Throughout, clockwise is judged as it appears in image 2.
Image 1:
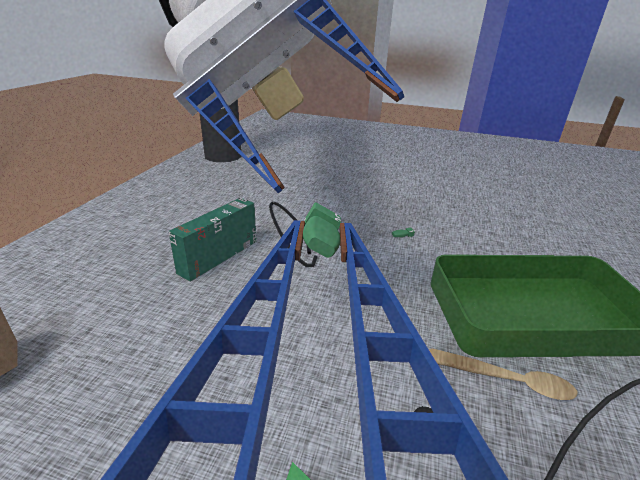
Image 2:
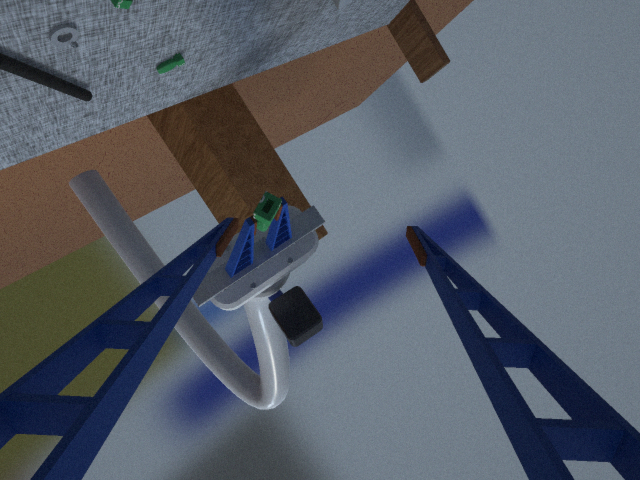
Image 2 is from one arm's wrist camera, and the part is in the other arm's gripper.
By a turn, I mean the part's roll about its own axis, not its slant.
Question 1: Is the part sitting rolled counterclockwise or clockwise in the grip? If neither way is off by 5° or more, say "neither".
counterclockwise

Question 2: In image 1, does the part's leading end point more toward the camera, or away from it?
away

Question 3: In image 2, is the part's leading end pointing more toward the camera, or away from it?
toward
